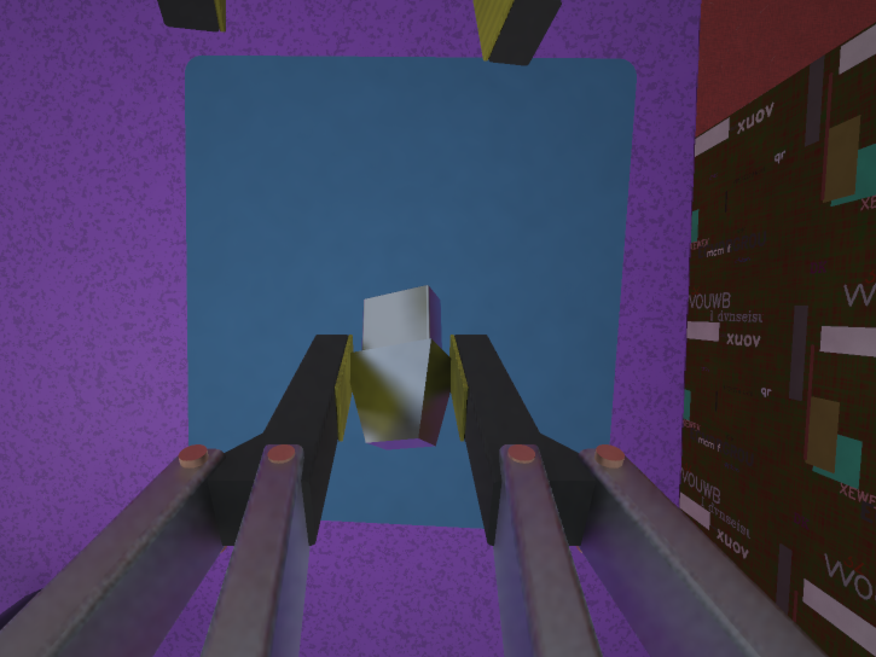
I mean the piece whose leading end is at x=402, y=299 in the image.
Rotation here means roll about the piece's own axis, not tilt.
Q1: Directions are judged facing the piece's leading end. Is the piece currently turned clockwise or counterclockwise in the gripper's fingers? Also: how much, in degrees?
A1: clockwise, 25°
